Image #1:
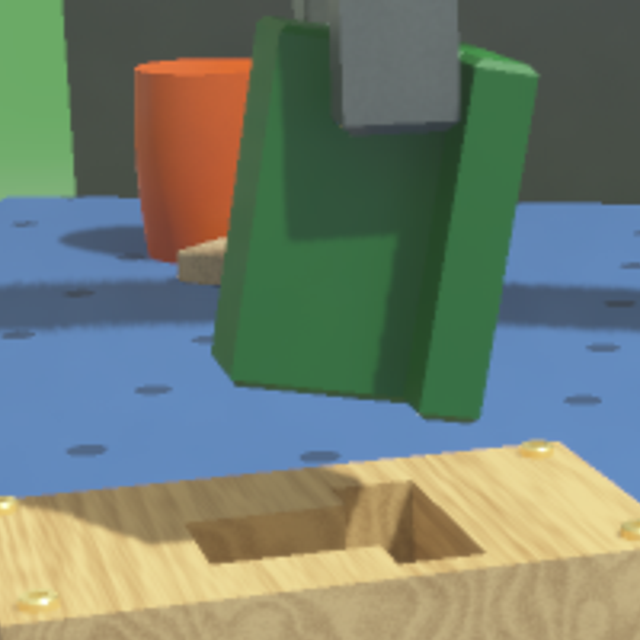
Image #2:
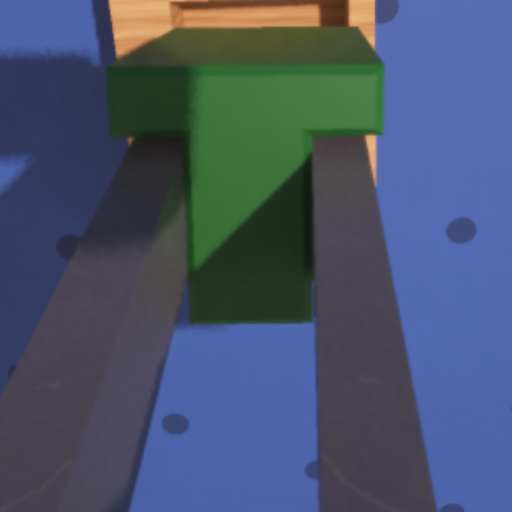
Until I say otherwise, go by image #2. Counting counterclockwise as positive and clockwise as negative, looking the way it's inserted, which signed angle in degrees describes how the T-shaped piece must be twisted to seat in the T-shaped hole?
2°
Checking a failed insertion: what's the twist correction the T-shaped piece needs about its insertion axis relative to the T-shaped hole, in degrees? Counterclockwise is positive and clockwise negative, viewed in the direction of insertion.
2°
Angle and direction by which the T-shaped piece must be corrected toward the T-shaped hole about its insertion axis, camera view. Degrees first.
2° counterclockwise
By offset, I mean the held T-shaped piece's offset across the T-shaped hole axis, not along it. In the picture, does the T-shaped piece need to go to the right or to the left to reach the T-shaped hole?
It needs to go to the left.
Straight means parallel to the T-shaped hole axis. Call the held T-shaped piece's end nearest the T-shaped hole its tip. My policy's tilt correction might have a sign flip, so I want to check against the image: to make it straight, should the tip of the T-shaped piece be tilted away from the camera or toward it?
The tip should be tilted toward the camera.
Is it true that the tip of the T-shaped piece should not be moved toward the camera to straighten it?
No
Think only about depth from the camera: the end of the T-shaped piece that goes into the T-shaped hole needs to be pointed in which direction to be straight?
Toward the camera
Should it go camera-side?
No.
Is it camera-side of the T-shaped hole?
Yes.
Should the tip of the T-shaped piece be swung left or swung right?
It should be swung left.
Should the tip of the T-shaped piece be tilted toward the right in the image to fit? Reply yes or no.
no
